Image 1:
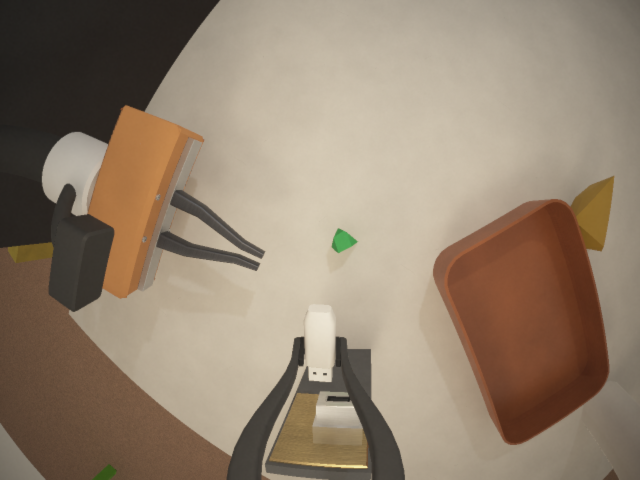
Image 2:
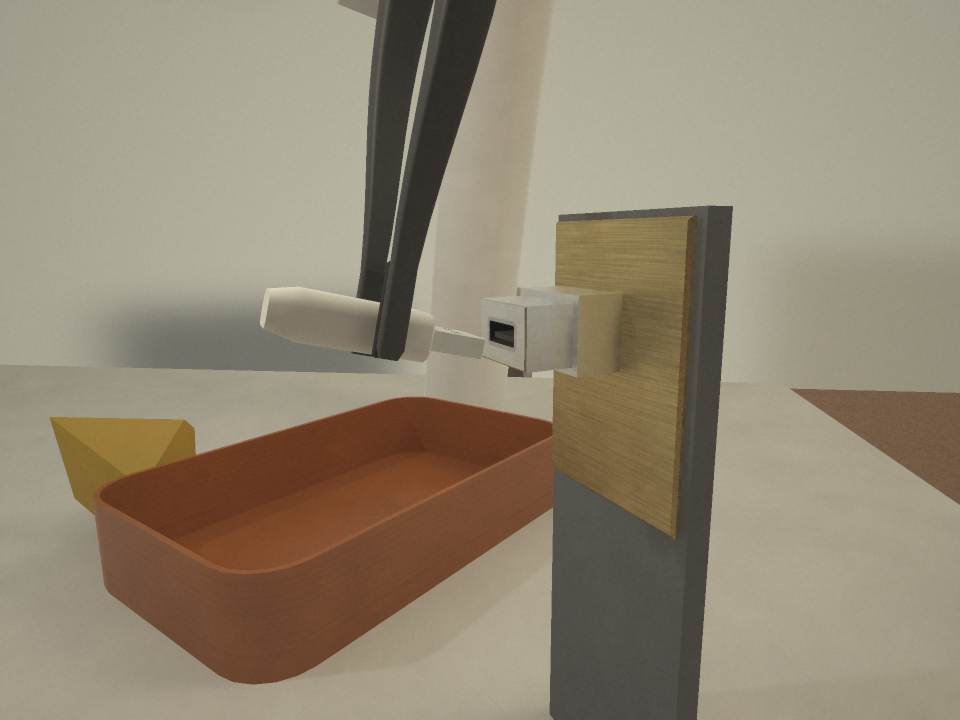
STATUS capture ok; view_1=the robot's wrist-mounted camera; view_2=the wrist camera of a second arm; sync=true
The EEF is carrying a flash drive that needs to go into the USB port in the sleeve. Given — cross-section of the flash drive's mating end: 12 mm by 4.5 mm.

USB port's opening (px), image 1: (339, 398)
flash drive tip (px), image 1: (320, 378)
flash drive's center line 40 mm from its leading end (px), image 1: (319, 316)
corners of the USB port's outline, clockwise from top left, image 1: (327, 395), (351, 396), (350, 401), (326, 401)
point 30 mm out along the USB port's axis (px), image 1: (338, 350)
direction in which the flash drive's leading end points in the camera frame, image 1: [0.01, 0.95, 0.31]
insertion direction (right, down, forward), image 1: [0.03, 1.00, 0.07]
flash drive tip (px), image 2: (472, 345)
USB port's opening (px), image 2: (501, 333)
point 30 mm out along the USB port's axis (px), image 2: (382, 343)
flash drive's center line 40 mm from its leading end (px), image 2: (287, 312)
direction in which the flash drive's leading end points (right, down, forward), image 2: [0.89, 0.15, 0.42]
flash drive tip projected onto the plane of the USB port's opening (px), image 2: (521, 340)
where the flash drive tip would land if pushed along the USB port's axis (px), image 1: (321, 397)
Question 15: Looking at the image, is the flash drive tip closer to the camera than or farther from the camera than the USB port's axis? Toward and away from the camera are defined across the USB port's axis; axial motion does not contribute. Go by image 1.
farther
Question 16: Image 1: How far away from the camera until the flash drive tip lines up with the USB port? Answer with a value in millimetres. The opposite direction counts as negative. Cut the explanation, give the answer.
-1.6
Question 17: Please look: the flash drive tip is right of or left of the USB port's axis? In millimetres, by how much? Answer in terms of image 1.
left, 9.6 mm
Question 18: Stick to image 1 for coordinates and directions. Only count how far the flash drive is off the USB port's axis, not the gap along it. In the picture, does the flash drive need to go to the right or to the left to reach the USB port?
It needs to go to the right.
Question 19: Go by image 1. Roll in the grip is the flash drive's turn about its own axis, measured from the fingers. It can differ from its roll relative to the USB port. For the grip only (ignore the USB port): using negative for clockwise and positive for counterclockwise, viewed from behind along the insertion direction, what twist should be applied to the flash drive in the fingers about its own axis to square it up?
7°
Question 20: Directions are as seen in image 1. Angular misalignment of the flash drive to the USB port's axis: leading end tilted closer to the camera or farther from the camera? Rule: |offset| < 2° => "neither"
farther
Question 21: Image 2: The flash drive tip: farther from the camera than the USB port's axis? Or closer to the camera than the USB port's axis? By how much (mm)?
closer, 9.5 mm
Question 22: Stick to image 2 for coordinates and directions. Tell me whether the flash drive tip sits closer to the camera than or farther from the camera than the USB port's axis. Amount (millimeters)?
closer, 9.5 mm
